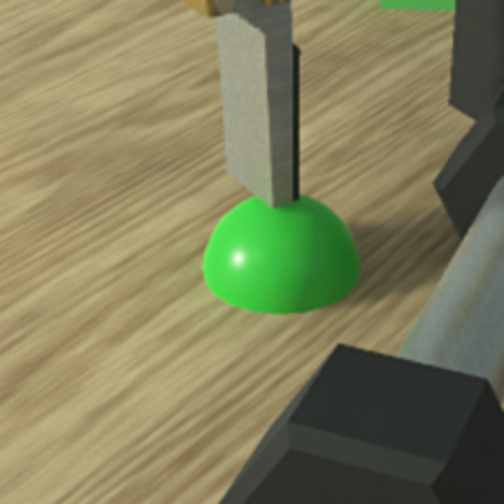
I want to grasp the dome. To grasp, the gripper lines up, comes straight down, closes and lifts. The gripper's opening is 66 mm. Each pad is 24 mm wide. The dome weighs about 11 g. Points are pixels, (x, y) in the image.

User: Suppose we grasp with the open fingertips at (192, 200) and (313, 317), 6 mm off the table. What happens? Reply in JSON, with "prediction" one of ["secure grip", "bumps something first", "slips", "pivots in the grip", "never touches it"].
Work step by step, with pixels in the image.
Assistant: Way in: clear.
The fingers overlap it by 15 mm from their tips.
Width at the pads: 39 mm
Once gripped, the pads press on it about 20° from head-on.
Weight: about 11 g
Center of mass: (281, 244), 8 mm horizontally from the middle of where it's gripped
The pads can hold that.
Answer: {"prediction": "secure grip"}
